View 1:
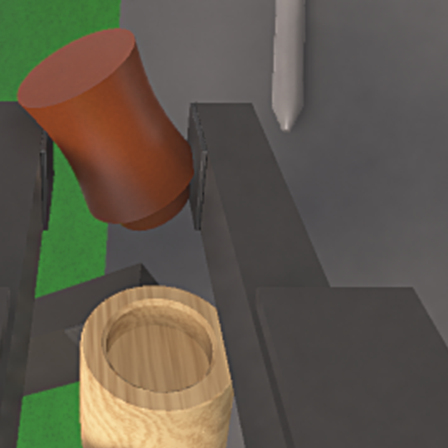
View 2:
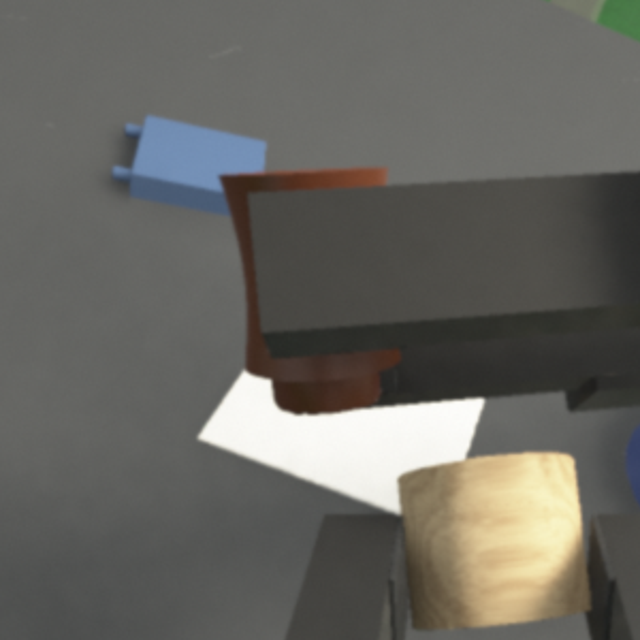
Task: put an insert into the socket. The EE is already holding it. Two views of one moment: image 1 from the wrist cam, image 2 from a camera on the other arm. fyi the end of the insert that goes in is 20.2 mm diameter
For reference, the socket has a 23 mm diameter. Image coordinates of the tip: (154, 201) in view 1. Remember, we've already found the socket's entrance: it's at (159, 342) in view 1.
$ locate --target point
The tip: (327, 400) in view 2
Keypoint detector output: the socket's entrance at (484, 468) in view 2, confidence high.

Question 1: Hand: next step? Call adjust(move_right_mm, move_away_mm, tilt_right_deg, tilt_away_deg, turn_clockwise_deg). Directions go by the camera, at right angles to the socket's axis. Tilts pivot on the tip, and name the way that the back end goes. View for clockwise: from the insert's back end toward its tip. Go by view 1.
adjust(3.2, -28.2, 27, 4, 0)
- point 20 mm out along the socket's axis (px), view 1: (164, 271)
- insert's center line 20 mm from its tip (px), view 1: (117, 138)
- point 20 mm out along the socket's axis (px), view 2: (473, 366)
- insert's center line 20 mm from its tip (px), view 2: (316, 293)
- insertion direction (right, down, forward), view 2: [0.11, 0.99, -0.10]
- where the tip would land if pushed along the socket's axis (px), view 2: (335, 482)
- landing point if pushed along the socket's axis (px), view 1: (151, 251)
